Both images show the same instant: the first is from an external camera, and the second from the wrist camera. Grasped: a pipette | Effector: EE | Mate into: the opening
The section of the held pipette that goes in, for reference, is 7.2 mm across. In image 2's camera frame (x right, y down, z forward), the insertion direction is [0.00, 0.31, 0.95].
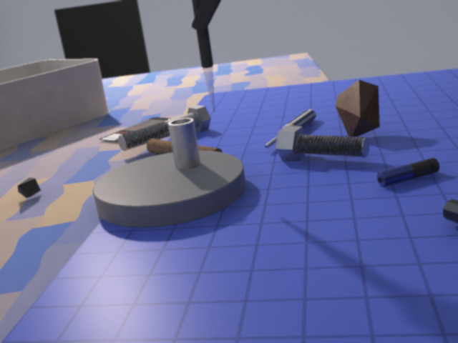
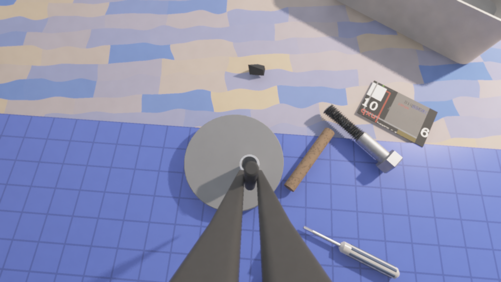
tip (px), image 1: [214, 111]
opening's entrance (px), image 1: [180, 121]
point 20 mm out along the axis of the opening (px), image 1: [176, 95]
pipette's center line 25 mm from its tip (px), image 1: [209, 77]
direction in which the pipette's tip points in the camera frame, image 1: [0.13, 0.94, 0.32]
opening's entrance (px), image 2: [249, 163]
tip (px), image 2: [249, 190]
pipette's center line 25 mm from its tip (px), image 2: [249, 186]
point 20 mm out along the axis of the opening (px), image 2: [249, 159]
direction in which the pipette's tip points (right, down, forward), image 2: [-0.01, 0.31, 0.95]
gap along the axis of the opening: 4.8 mm
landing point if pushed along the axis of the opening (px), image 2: [249, 190]
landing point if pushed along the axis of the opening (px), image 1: [214, 117]
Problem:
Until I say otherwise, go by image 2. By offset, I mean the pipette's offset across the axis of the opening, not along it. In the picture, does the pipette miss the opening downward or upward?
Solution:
It misses downward in the picture.
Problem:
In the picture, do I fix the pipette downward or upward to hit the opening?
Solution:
Fix it upward in the picture.
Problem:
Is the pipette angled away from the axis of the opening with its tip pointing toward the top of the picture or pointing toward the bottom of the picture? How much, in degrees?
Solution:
0 degrees
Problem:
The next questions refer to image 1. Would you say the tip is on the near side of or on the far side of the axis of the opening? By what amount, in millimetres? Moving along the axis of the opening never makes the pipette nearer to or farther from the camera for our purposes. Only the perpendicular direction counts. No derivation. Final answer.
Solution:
near side, 4.0 mm
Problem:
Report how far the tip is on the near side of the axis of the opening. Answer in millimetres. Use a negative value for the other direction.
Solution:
4.0
